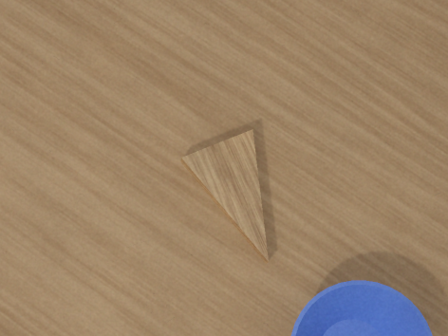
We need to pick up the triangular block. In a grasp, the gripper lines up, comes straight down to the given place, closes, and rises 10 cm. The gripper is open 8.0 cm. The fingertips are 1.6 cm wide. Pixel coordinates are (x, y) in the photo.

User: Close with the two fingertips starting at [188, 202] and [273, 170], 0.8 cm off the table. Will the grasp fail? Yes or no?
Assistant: No
